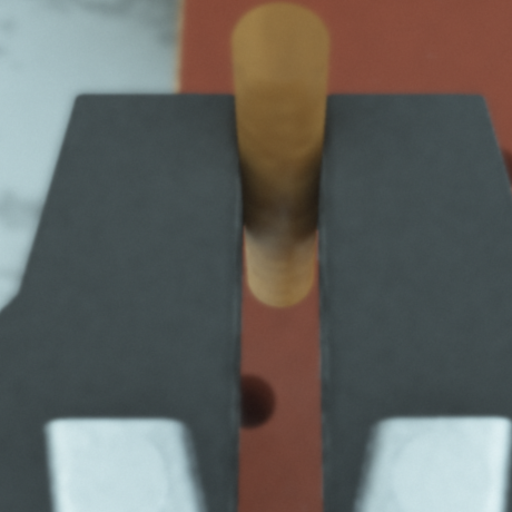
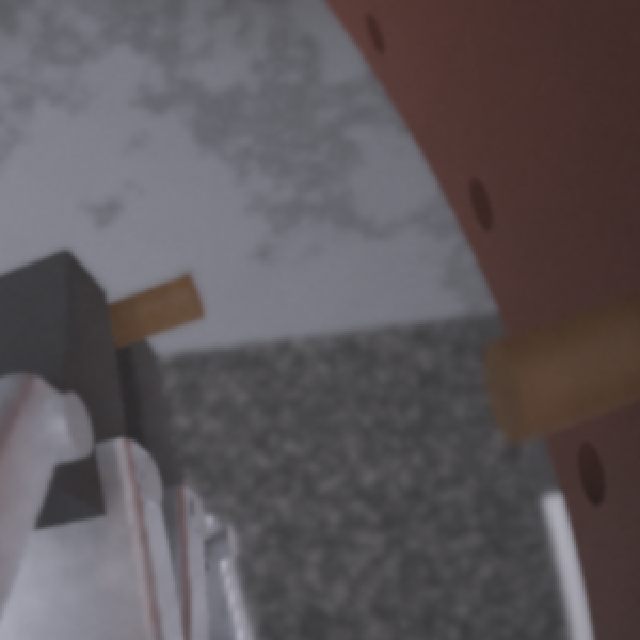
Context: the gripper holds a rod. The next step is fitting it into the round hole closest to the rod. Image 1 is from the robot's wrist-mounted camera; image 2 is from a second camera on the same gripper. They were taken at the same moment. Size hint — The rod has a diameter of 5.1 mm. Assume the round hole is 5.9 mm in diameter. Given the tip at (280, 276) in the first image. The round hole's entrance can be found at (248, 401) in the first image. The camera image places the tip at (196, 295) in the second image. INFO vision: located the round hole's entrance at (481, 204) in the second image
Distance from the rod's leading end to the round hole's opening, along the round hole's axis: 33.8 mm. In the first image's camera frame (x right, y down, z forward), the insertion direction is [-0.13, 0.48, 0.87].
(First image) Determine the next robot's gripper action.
Swing the rod's tail end 5.9 degrees to the right, pivoting on its tip. Shift the rod 0.7 mm away from the viewer. Then slide it straight in.

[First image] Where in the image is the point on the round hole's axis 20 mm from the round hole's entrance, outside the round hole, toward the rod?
(266, 332)

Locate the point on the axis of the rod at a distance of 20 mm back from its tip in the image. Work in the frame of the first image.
(280, 142)

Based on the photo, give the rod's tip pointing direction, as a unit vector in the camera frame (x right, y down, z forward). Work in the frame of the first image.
[-0.02, 0.48, 0.88]

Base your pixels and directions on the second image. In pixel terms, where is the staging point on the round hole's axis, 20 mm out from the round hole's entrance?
(316, 254)

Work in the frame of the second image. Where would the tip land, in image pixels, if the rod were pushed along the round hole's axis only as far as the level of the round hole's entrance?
(483, 210)

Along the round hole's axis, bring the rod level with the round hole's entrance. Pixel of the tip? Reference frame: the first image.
(245, 407)

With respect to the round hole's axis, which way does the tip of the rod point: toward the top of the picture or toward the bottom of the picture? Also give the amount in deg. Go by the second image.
3.7 degrees up

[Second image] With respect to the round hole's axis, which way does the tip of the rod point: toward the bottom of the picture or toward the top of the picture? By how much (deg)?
3.7 degrees up
